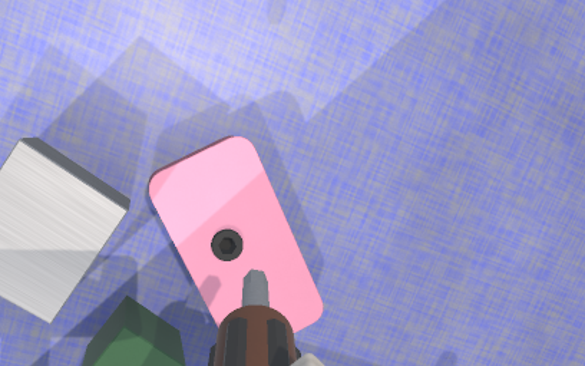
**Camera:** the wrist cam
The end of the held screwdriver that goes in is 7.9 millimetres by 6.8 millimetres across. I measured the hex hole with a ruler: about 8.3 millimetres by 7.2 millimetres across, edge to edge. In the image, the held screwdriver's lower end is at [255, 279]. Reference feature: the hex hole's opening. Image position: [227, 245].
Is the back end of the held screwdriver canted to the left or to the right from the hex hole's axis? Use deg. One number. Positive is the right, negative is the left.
-11
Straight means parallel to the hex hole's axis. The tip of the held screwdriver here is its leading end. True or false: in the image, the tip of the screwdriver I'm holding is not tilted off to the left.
True
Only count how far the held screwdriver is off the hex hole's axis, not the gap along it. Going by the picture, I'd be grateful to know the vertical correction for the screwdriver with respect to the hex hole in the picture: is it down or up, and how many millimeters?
Down, 4 mm
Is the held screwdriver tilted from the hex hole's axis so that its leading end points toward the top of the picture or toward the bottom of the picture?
Up
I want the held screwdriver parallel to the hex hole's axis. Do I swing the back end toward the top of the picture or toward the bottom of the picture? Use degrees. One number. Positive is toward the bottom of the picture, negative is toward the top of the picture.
-9
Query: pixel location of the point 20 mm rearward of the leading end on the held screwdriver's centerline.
[255, 309]
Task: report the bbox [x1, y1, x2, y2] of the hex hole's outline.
[218, 237, 236, 254]
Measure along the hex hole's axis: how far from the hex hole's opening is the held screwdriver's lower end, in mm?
Hard to tell when looking along the axis: probably 53 to 77 mm. A side view would settle it.
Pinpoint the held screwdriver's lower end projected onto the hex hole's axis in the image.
[260, 290]
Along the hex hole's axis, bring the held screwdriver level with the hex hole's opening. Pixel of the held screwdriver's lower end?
[224, 237]
